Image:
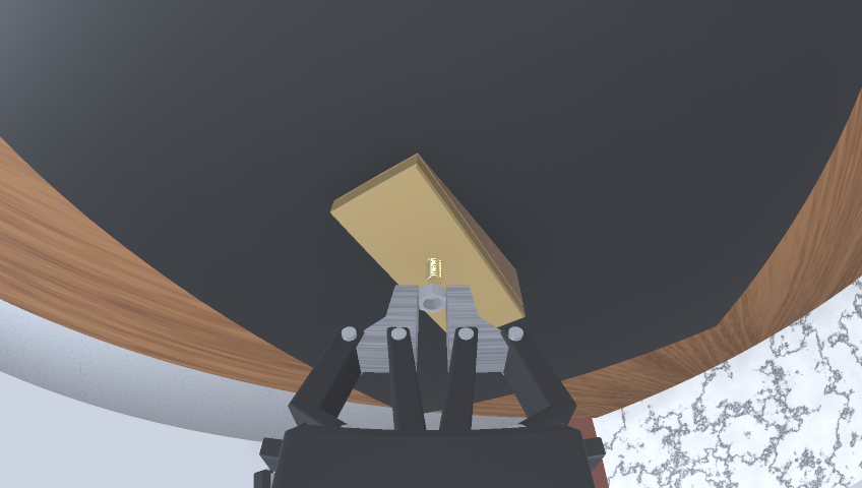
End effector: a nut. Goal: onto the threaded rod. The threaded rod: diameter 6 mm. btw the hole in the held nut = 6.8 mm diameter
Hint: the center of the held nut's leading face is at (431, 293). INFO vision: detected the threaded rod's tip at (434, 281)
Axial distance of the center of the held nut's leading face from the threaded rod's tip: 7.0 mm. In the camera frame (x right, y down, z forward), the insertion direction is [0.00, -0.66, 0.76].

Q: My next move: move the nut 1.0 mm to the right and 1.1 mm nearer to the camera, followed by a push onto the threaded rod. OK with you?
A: No. That move goes the wrong way. Tilt the nut's rear end 4 deg to the left, pivoting on its leading end. Shift the nut 1.0 mm to the right and 1.1 mm further from the camera. Then guide it straight on.
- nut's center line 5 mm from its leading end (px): (432, 303)
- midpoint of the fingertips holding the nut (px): (432, 297)
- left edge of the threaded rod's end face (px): (426, 281)
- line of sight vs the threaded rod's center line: 46 deg
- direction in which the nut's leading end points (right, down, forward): [-0.08, -0.65, 0.76]
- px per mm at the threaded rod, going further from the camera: 1.8
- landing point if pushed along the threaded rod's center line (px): (431, 279)
